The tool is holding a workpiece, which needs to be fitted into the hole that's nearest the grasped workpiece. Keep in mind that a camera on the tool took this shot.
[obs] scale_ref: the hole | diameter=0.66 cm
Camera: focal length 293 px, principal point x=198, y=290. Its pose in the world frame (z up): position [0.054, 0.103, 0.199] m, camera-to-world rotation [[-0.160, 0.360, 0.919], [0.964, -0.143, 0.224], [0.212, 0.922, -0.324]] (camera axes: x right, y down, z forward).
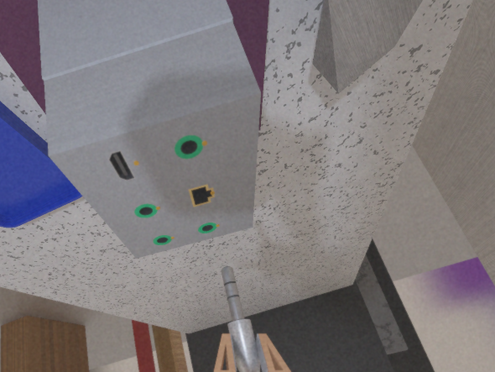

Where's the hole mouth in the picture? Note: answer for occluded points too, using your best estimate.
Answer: x=207, y=228
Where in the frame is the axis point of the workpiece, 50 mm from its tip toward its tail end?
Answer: x=248, y=362
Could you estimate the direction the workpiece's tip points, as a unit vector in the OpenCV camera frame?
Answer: [-0.18, -0.93, 0.33]
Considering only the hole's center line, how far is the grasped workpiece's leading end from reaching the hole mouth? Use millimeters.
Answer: 28.4 mm
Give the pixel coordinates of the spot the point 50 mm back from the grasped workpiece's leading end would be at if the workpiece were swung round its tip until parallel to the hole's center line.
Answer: x=251, y=362
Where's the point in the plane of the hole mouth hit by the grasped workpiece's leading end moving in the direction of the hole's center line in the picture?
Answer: x=214, y=222
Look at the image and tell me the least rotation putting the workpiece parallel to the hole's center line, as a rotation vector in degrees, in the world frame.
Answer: [-2, 0, 0]
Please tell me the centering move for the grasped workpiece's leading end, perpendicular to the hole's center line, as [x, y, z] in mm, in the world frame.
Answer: [4.9, -3.0, 0.0]
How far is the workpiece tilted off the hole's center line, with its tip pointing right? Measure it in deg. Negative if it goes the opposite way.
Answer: 2
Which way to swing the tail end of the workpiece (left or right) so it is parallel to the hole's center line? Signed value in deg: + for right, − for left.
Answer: 2
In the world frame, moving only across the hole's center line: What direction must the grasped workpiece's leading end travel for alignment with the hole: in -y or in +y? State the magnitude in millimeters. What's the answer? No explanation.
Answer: -y, 3.0 mm
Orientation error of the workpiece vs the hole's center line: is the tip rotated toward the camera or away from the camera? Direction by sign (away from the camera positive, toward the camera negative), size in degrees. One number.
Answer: 1
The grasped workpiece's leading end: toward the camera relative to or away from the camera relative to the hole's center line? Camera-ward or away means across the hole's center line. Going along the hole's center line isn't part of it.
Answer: Toward
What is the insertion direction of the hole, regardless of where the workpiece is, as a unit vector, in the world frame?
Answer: [0.00, 0.00, -1.00]
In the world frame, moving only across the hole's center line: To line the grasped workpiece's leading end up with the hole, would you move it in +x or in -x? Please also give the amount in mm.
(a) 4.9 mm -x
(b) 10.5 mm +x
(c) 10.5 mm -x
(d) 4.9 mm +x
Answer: d
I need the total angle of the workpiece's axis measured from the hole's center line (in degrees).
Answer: 2°
